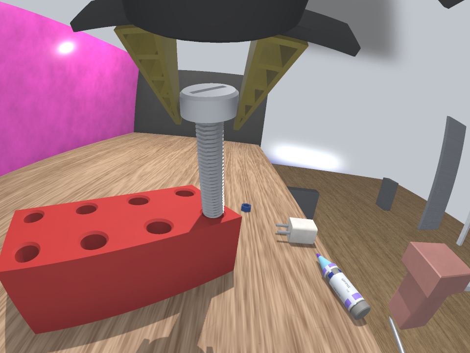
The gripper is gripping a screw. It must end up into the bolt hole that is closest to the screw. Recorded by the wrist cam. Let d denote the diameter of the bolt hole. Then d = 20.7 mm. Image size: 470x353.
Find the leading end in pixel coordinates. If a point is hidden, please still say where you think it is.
(213, 210)
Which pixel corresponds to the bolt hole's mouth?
(213, 212)
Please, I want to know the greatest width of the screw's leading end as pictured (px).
20
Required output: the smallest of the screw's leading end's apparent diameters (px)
14
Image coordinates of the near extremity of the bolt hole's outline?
(212, 218)
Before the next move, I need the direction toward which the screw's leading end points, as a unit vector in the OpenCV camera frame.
[-0.03, 0.79, 0.61]
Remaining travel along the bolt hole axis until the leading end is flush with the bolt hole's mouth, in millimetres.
3.4 mm
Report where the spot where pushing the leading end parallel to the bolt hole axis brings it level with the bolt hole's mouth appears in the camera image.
(212, 213)
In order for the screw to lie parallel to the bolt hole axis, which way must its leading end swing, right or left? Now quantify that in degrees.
6 deg left
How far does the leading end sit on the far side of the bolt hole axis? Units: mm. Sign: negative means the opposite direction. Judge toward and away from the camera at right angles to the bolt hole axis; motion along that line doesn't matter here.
-2.6
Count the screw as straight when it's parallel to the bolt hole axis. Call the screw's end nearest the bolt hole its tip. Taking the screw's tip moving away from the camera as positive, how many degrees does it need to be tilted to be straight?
-21°
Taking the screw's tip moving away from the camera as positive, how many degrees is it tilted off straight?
21°
